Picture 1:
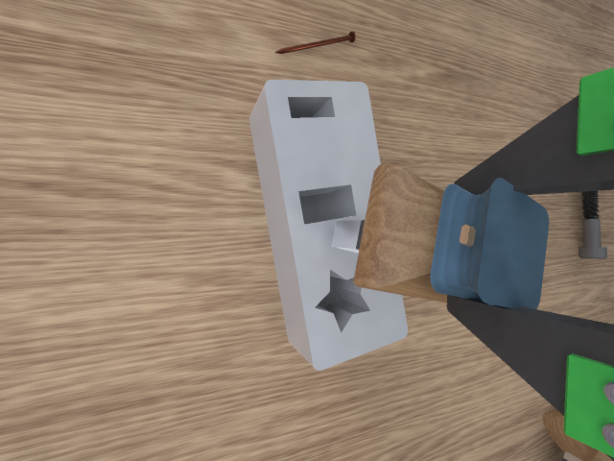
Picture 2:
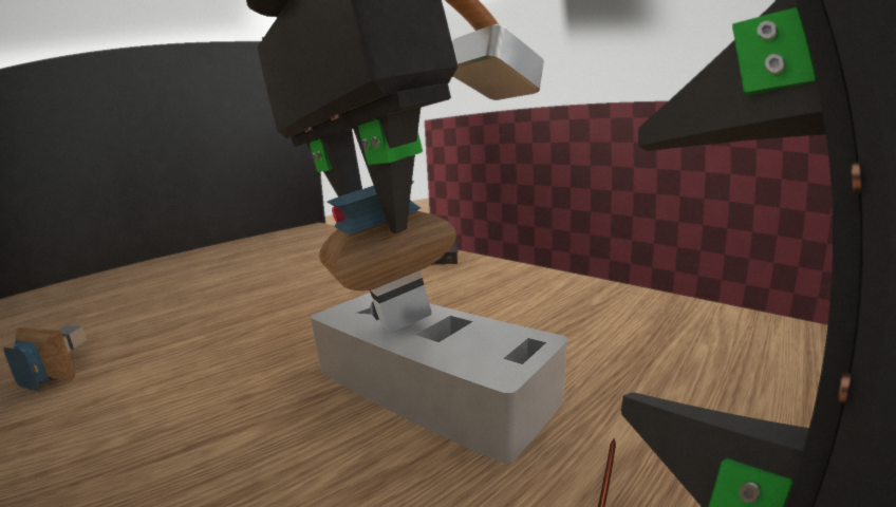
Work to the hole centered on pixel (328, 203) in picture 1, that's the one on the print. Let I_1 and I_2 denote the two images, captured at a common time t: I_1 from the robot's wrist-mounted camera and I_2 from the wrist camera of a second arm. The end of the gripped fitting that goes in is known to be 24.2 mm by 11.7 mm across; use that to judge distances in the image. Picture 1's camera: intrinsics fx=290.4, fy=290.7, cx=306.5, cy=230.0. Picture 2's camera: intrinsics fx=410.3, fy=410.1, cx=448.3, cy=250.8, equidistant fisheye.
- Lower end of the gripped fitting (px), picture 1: (352, 239)
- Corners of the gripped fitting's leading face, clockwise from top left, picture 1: (336, 221), (372, 233), (367, 255), (331, 245)
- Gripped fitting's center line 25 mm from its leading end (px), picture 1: (394, 242)
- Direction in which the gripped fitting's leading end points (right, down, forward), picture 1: [-0.53, -0.02, 0.85]
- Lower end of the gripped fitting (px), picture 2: (406, 320)
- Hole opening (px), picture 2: (444, 328)
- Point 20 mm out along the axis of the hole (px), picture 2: (442, 290)
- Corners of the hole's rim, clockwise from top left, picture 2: (414, 334), (450, 315), (473, 321), (438, 342)
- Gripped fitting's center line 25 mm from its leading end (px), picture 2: (393, 276)
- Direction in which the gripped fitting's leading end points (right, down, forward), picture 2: [0.22, 0.92, 0.32]
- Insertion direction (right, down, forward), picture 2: [0.05, 0.97, 0.25]
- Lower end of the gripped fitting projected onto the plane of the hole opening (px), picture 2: (407, 325)
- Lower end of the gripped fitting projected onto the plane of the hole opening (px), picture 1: (349, 239)
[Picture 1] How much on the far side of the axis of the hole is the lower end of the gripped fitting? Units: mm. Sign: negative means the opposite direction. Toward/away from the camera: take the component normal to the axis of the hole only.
+8.6
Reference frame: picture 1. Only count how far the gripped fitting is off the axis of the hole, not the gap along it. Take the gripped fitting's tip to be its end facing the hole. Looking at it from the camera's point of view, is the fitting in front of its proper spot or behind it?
behind
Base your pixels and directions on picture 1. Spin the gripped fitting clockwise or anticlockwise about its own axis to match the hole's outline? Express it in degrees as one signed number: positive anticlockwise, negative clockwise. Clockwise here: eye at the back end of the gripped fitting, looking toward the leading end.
+23
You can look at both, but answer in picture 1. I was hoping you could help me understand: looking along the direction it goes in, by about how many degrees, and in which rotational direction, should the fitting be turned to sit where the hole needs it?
23° counterclockwise
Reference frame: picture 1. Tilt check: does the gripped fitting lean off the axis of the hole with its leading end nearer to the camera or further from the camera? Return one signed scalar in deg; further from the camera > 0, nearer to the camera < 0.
-10
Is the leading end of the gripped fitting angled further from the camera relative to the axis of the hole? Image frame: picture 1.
No
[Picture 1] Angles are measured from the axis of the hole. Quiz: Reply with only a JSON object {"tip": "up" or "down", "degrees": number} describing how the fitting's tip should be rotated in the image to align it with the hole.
{"tip": "down", "degrees": 4}
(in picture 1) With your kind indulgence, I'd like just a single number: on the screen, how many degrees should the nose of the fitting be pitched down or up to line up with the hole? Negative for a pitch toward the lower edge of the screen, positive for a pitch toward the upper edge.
-4°
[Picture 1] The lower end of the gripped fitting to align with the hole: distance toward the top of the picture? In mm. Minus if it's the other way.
+18.0
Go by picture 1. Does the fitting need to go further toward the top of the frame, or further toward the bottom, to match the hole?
Further toward the top
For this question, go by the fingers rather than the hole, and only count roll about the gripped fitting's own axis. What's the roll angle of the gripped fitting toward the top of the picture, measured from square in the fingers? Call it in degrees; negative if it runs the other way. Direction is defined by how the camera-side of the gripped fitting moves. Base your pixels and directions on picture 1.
+10
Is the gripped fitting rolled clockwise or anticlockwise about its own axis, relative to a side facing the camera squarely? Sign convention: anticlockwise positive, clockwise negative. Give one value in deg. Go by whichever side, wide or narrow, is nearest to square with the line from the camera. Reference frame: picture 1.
-10
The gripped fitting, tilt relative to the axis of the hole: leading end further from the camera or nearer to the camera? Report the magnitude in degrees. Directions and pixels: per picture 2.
4 degrees further
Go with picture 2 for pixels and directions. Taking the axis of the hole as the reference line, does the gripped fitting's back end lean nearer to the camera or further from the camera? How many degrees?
4 degrees nearer
